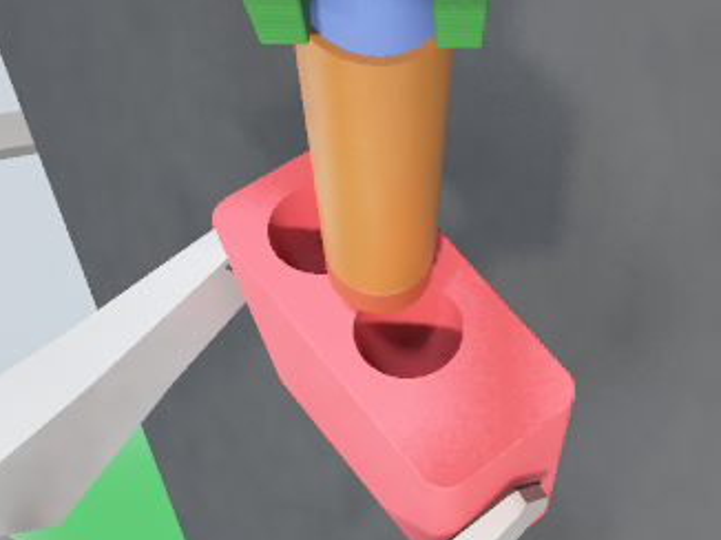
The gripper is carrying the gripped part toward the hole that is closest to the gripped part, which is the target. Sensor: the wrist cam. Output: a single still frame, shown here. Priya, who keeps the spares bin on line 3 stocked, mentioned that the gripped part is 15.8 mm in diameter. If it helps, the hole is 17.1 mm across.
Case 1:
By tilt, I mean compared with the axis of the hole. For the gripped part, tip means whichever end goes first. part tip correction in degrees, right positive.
4
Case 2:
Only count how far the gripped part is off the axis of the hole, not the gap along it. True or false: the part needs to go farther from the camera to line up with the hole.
False
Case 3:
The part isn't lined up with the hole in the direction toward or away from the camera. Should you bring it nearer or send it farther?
Nearer
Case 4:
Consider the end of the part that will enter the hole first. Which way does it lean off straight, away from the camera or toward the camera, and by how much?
Away from the camera, 6°
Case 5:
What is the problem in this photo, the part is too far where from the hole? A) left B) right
A
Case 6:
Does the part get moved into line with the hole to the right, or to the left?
right
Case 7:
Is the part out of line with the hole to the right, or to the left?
left
